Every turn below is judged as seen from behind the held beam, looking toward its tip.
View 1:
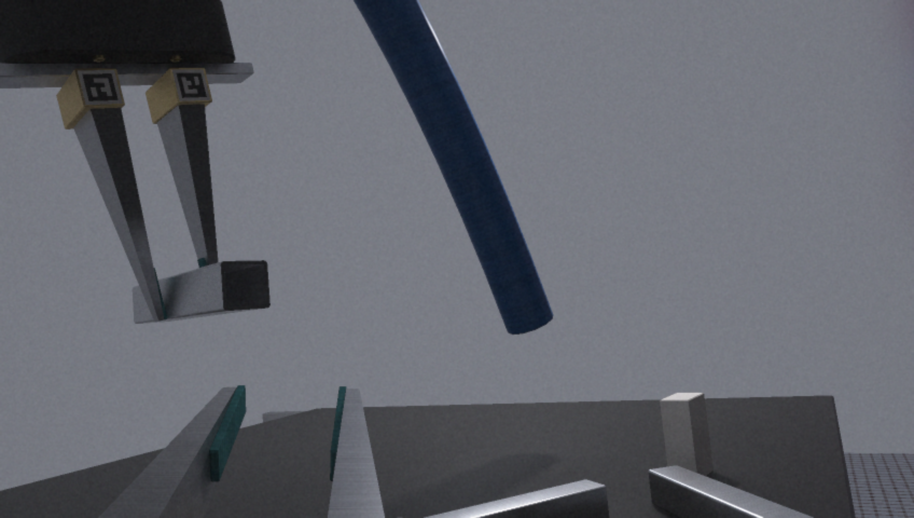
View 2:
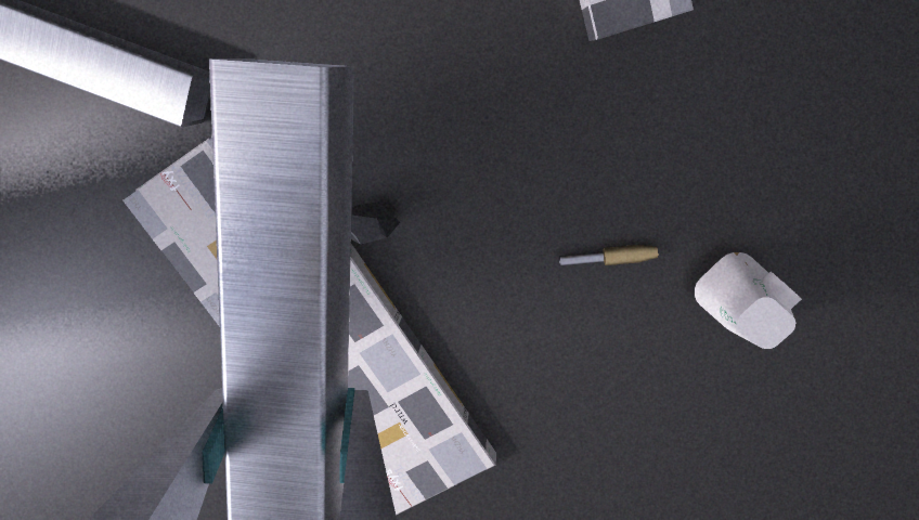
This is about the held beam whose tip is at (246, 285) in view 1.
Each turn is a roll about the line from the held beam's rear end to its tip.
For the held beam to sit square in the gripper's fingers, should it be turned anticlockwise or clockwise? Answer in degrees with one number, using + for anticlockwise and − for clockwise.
-10
